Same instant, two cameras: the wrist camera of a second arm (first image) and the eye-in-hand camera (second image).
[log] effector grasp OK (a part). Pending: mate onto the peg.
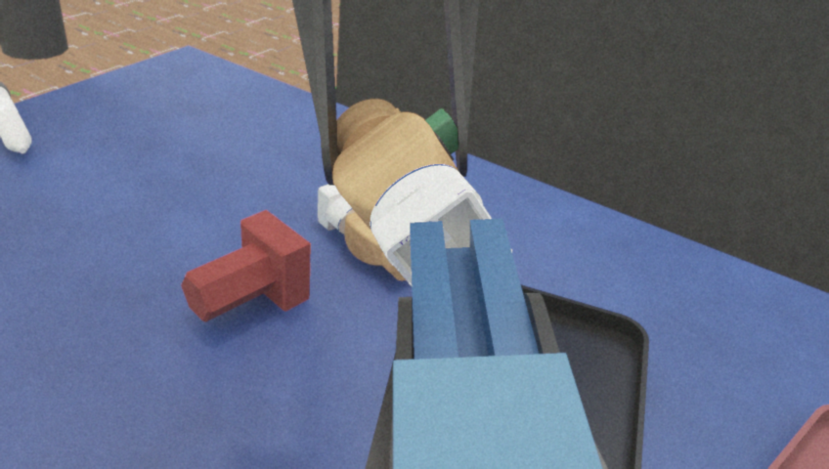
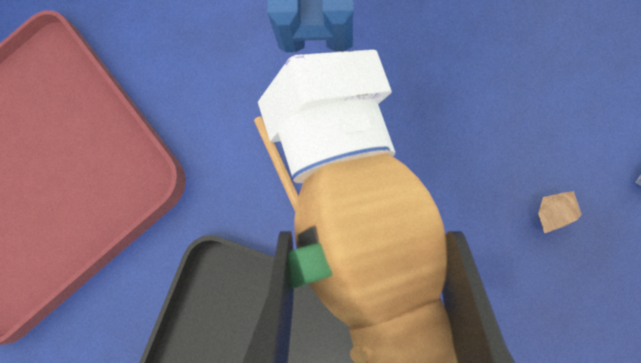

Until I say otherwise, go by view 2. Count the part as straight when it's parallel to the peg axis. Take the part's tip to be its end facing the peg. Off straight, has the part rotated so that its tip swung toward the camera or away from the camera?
Away from the camera

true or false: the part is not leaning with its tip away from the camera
false

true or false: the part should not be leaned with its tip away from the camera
true

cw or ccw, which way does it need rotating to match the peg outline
ccw

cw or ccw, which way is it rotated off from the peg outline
cw

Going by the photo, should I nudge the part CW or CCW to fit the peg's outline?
Nudge it 30° CCW.

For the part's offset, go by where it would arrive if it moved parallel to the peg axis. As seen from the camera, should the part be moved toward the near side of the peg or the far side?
near

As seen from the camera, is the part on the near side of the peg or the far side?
far

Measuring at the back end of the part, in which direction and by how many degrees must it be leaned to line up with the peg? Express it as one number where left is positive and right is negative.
+18°

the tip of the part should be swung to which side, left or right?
right

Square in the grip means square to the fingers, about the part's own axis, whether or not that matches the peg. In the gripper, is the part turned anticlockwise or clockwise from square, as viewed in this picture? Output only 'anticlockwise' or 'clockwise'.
clockwise

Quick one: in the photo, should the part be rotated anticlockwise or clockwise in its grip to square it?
It should be rotated anticlockwise in its grip.

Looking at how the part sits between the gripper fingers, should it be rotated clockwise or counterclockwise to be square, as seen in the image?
Counterclockwise
